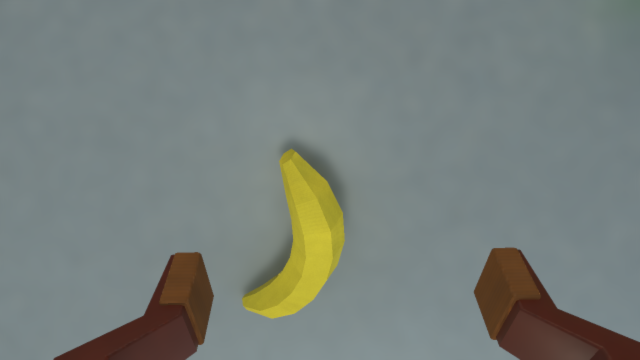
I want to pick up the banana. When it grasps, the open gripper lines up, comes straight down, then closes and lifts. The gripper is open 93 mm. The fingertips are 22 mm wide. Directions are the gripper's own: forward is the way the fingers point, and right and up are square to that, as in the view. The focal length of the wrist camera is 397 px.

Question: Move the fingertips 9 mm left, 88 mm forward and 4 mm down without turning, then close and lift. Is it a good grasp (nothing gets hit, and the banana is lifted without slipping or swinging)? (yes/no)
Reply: no

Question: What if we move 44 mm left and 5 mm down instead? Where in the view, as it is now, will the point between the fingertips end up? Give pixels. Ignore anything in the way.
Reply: (218, 283)

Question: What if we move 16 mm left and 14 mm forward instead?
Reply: (298, 243)
